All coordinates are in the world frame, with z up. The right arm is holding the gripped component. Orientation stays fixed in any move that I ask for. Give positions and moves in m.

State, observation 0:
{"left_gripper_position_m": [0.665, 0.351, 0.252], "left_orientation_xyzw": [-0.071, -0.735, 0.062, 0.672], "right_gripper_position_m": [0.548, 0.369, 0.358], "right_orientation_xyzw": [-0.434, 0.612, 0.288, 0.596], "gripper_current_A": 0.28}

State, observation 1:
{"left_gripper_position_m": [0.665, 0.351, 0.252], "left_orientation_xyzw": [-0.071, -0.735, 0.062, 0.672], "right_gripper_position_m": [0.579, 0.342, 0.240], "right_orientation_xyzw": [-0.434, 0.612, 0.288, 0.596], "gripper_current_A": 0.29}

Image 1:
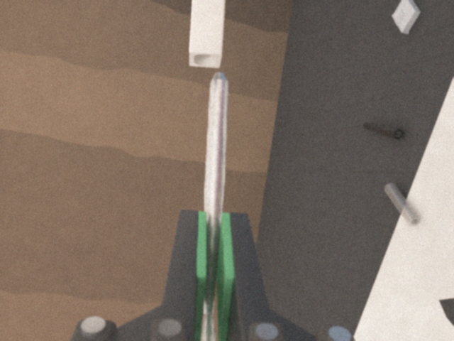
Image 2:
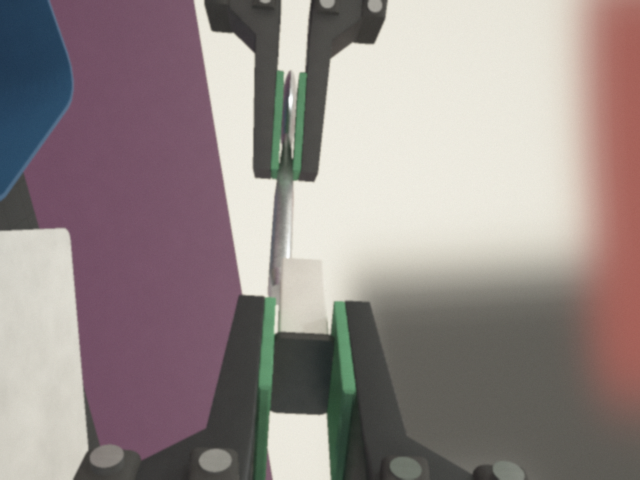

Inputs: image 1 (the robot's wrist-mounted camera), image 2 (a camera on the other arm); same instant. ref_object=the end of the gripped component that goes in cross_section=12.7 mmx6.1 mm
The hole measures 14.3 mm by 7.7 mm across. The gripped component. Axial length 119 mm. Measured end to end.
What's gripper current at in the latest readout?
0.29 A
